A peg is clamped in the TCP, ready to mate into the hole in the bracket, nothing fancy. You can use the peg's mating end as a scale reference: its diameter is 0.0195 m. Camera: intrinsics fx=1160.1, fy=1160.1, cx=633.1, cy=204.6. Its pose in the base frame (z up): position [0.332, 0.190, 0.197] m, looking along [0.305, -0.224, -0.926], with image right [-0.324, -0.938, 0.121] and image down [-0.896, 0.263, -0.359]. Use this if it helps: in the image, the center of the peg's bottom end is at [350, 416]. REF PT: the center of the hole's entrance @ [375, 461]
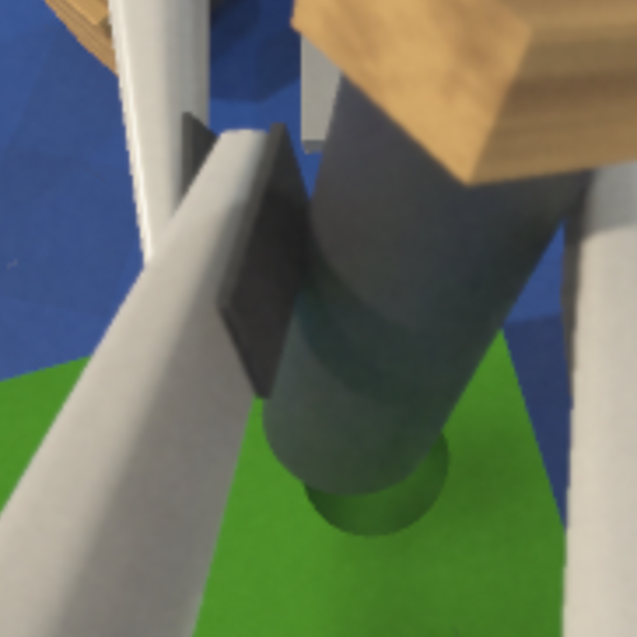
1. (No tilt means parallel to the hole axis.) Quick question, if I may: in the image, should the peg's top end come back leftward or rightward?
It should come back 13° leftward.
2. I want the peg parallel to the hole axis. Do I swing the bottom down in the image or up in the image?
Up
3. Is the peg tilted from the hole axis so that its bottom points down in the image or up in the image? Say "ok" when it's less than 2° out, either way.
Down
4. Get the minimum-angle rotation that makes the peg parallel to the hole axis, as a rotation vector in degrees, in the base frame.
[-17, -7, 0]
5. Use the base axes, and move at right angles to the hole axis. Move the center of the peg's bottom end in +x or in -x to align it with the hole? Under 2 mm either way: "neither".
neither
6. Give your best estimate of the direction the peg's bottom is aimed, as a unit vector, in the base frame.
[-0.12, 0.28, -0.95]
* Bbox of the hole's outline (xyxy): [301, 390, 448, 536]
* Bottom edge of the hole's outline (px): [369, 536]
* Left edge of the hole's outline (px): [301, 460]
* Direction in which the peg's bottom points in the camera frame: [-0.34, 0.52, 0.78]
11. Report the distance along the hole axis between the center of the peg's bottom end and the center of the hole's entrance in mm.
Can't tell exactly when looking along the axis: probably 19 to 36 mm. A side view would help.
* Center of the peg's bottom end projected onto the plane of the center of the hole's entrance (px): [374, 459]
